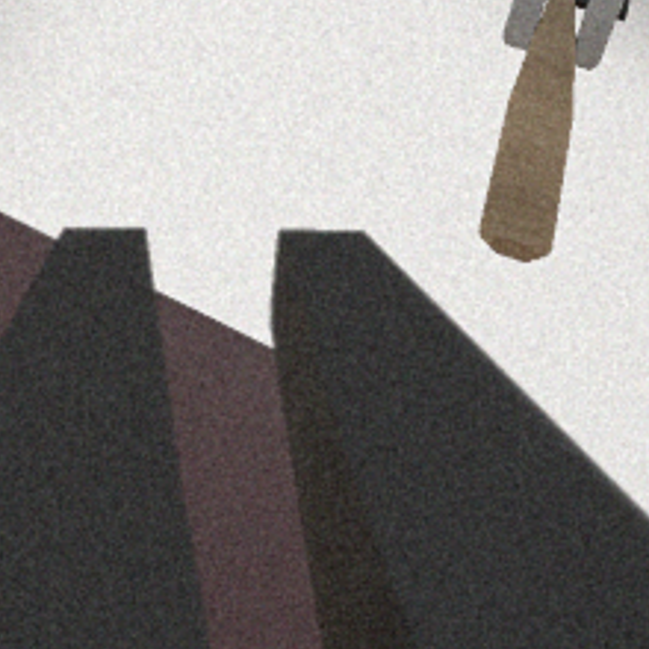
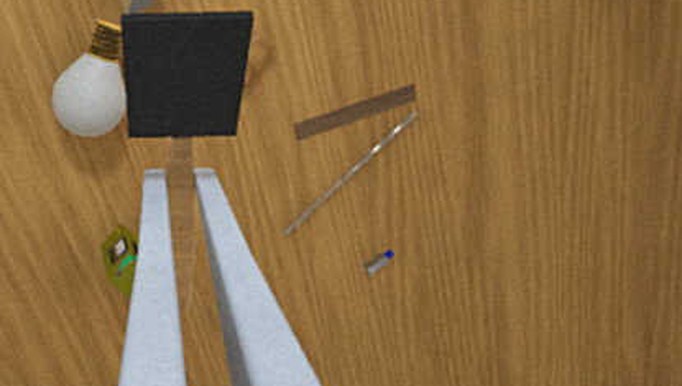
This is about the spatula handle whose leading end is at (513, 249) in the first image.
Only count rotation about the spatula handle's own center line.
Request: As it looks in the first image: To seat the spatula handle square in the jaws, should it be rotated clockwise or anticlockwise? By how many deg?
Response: 0 degrees
